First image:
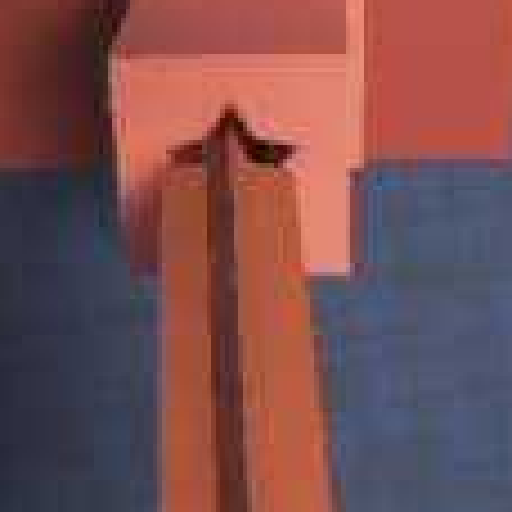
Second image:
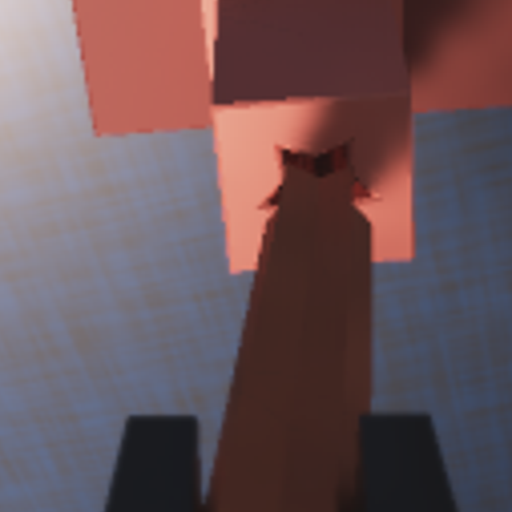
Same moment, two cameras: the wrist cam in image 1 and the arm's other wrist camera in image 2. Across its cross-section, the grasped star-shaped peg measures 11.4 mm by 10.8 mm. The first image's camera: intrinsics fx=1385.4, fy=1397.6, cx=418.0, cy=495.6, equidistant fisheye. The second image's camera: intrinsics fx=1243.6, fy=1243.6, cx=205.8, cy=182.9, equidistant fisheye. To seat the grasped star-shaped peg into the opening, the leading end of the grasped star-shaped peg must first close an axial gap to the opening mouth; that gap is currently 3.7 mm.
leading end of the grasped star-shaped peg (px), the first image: (227, 187)
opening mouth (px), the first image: (230, 170)
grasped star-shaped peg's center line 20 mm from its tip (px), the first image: (234, 348)
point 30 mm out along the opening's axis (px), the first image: (206, 350)
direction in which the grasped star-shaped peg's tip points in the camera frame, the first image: [-0.13, -0.76, 0.64]
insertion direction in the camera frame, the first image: [-0.06, -0.61, 0.79]
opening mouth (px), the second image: (317, 187)
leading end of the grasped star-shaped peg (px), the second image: (319, 207)
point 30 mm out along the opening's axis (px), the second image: (332, 374)
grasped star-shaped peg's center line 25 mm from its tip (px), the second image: (307, 316)
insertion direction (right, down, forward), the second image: [0.03, -0.54, 0.84]
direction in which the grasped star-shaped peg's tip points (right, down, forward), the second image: [0.13, -0.36, 0.92]
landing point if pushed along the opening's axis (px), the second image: (318, 188)
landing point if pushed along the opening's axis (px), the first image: (230, 169)
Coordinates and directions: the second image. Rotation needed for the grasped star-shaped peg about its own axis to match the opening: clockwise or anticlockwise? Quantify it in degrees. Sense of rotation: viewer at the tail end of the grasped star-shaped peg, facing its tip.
4° anticlockwise
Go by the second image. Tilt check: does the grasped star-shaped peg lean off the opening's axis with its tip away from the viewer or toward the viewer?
away
